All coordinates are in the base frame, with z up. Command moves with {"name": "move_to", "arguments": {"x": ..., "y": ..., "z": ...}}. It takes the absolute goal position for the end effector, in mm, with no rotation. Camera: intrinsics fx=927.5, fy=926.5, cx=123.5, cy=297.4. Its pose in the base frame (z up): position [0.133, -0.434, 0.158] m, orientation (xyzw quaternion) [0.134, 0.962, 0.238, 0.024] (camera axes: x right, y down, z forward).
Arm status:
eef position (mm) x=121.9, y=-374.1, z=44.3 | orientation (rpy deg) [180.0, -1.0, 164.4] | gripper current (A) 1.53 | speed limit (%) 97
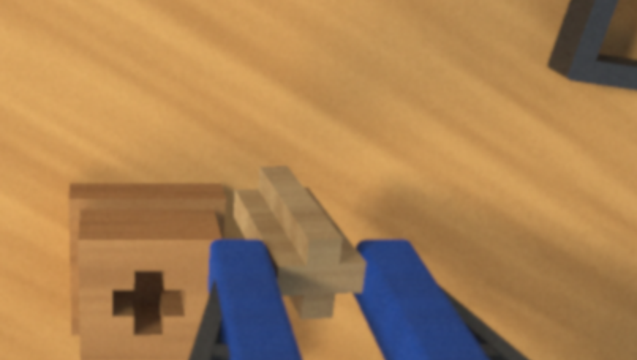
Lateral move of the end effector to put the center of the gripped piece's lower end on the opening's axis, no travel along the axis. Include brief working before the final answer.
Now at x=121.9, y=-374.1, z=44.3
Move by x=23.2, y=13.7, z=0.0
x: 121.9 + 23.2 = 145.1
y: -374.1 + 13.7 = -360.4
z: 44.3 + 0.0 = 44.3
Final answer: {"name": "move_to", "arguments": {"x": 145.1, "y": -360.4, "z": 44.3}}

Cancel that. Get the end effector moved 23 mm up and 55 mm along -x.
{"name": "move_to", "arguments": {"x": 66.9, "y": -374.1, "z": 67.3}}
